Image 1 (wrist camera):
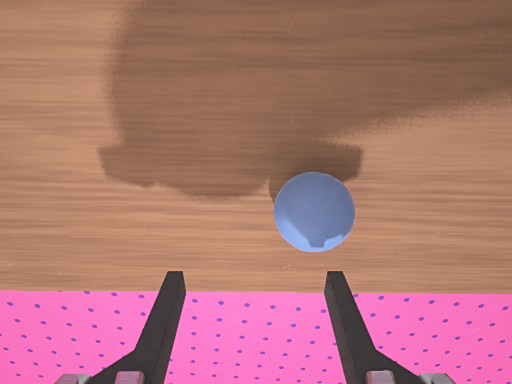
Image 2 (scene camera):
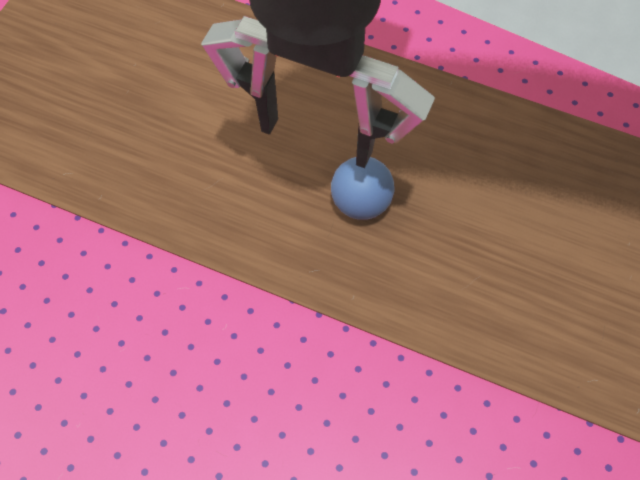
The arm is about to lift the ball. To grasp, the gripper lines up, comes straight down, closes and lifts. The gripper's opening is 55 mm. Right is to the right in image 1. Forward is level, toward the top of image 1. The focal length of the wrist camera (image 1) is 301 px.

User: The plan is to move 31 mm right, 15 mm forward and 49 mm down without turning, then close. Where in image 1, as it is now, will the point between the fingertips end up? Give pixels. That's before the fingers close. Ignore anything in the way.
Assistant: (316, 187)

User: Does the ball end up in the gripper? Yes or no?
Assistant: Yes

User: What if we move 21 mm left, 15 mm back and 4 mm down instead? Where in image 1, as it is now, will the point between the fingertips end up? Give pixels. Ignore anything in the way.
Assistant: (207, 300)

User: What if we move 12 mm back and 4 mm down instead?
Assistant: (255, 295)
